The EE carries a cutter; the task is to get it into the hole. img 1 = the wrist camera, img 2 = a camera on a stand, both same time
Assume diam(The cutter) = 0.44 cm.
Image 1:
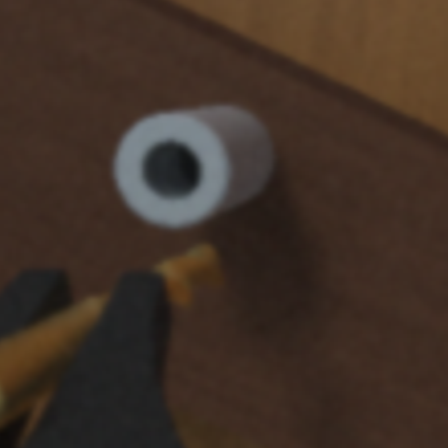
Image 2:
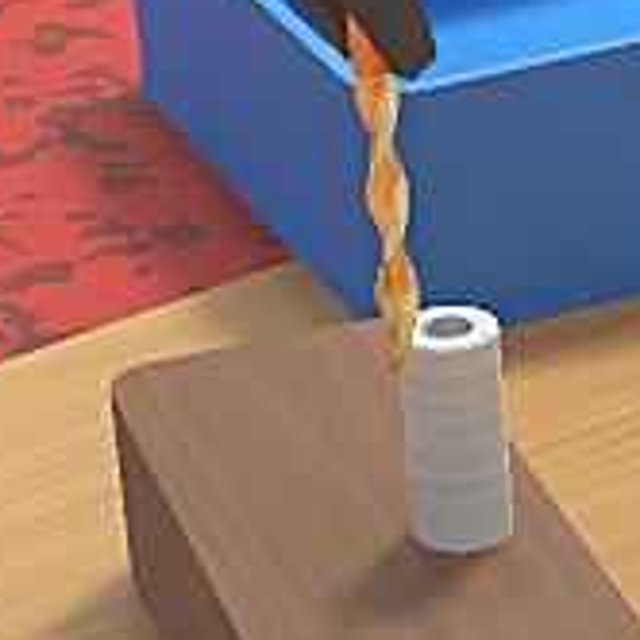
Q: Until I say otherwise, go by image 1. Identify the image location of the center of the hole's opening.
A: [171, 171]
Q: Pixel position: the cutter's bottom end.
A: [209, 266]
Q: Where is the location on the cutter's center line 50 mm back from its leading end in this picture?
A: [11, 376]
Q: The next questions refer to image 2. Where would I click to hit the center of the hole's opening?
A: [447, 326]
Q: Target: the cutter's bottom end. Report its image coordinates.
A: [404, 362]
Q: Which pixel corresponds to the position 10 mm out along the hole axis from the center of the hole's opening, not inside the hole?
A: [440, 238]
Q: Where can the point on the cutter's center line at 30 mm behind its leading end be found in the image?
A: [376, 90]
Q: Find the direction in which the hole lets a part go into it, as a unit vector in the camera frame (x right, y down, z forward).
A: [0.11, 0.91, 0.41]
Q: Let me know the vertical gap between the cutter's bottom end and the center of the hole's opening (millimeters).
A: 0.2 mm
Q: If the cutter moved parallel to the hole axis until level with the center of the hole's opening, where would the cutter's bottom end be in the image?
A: [404, 364]
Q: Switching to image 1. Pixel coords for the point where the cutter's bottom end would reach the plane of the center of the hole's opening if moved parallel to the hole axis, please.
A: [210, 265]
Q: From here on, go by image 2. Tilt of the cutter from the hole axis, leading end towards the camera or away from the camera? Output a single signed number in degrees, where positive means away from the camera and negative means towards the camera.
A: -1
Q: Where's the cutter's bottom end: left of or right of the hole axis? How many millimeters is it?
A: left, 4.7 mm
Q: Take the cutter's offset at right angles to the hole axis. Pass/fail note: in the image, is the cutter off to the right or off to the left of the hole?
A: Off to the left
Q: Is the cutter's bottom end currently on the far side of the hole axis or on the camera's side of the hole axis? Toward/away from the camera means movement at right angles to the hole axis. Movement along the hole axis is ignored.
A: camera's side
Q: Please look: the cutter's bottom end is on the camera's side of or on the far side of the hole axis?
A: camera's side
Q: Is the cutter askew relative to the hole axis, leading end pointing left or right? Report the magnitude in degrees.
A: right, 1 deg
